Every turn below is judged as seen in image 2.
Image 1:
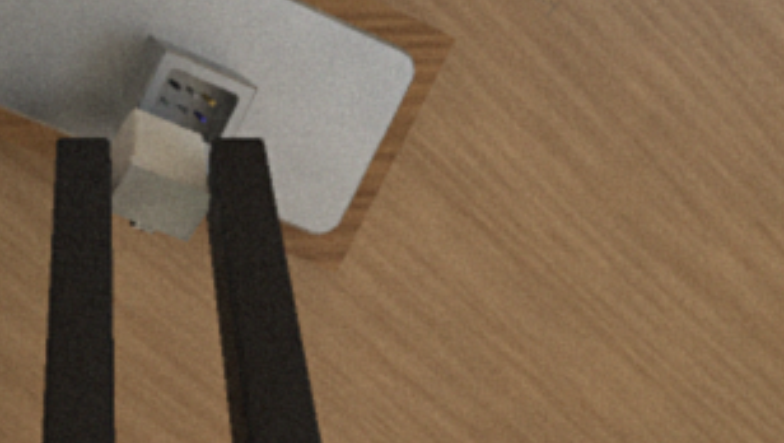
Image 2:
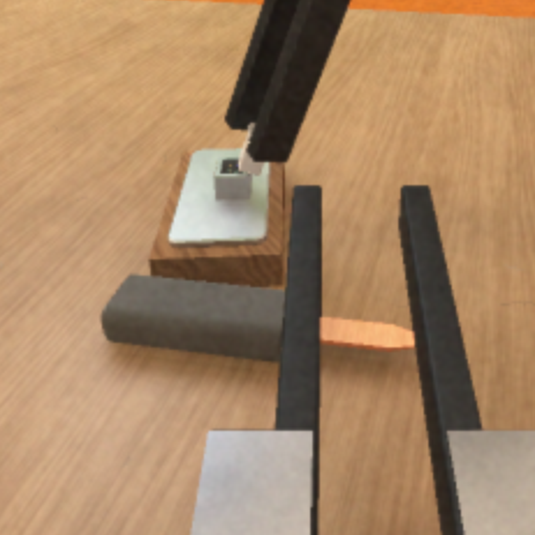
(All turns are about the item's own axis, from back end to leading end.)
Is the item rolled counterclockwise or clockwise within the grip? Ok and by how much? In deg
26.0° clockwise
